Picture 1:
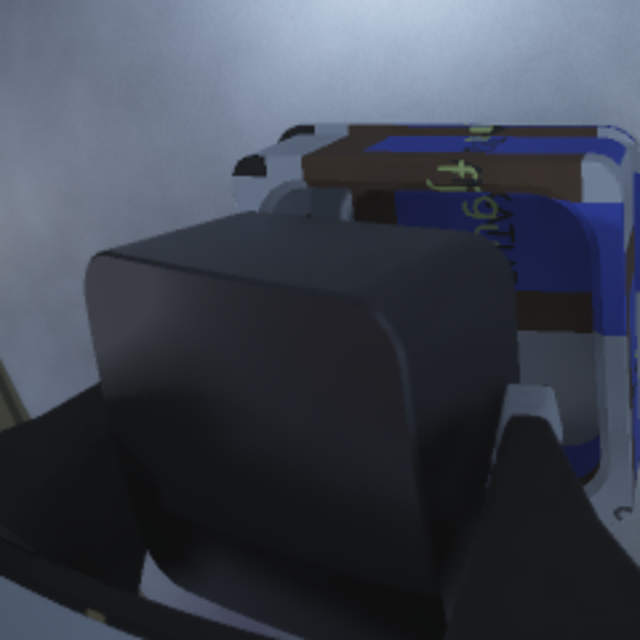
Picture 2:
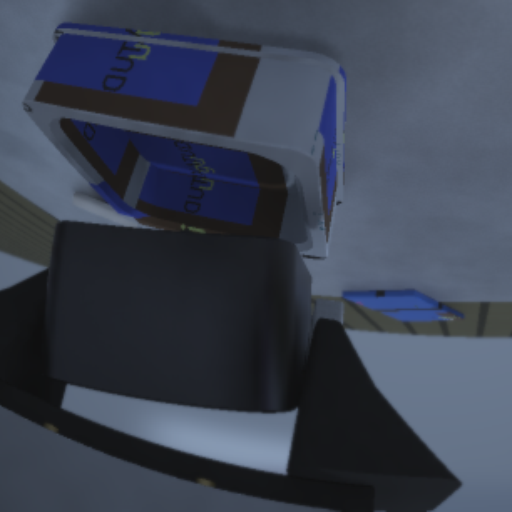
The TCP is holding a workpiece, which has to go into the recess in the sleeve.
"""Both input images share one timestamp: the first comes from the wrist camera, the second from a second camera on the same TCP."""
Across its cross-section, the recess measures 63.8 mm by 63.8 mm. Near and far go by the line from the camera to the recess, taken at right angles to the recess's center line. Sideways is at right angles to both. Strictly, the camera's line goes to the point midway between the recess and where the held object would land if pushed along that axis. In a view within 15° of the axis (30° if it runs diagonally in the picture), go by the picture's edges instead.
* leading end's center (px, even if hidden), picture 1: (366,385)
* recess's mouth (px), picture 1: (426,356)
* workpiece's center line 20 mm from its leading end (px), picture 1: (301,433)
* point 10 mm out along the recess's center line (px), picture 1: (409,382)
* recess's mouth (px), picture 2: (188,198)
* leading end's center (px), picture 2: (195,256)
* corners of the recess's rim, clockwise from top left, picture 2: (42,116), (288,162), (309,253), (132,217)
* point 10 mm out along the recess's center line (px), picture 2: (178,232)
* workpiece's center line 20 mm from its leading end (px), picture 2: (191,332)
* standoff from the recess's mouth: 15.1 mm
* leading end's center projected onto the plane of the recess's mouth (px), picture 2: (209,204)
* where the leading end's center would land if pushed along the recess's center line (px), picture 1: (396,347)
